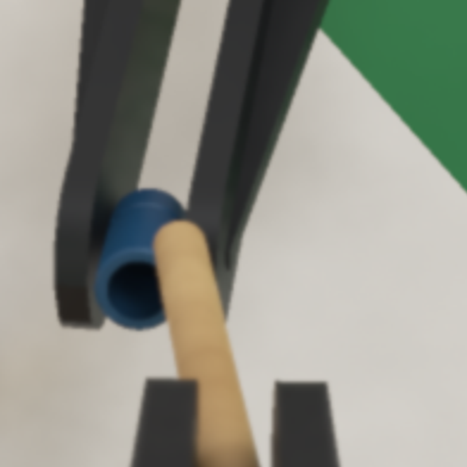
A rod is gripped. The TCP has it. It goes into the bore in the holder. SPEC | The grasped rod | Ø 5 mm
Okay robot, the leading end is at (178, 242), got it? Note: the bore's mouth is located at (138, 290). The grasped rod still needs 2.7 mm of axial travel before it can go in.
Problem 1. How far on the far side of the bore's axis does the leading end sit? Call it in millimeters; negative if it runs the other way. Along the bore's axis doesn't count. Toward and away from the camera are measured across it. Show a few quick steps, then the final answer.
Leading end at (178, 242), bore at (138, 290)
Gap along the axis ≈ 2.7 mm
Pushed straight in, it lands at (179, 234)
Its miss has a component of 61.7 px nearer to the camera
Scale that way ≈ 9.63 px/mm
Offset = 61.7 / 9.63 = 6.4 mm
Answer: -6.4
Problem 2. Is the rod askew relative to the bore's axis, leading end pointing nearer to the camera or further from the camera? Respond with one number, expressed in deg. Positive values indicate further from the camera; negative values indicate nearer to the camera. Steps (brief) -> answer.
Leading end at (178, 242)
30 mm back along its center line: (210, 389)
If it were straight, that would be at (166, 351)
The difference has a component of 33.5 px further from the camera
At about 11.47 px/mm, that's 33.5 / 11.47 = 2.9 mm
Its back end leans asin(2.9 / 30) = 6° that way, so its leading end points nearer to the camera
Answer: -6
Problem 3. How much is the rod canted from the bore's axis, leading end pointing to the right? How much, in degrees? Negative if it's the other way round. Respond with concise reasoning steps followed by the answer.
Leading end at (178, 242)
30 mm back along its center line: (210, 389)
If it were straight, that would be at (166, 351)
The difference has a component of 50.2 px to the right
At about 12.3 px/mm, that's 50.2 / 12.3 = 4.1 mm
Its back end leans asin(4.1 / 30) = 8° that way, so its leading end points to the left
Answer: -8
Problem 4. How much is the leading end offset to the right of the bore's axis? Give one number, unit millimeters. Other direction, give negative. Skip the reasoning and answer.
3.2
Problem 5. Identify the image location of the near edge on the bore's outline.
(142, 260)
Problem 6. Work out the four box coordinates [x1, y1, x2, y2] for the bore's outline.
[106, 260, 169, 320]
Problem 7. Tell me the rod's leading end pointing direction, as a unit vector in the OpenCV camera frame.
[-0.12, -0.44, 0.89]
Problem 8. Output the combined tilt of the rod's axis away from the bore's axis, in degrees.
10°
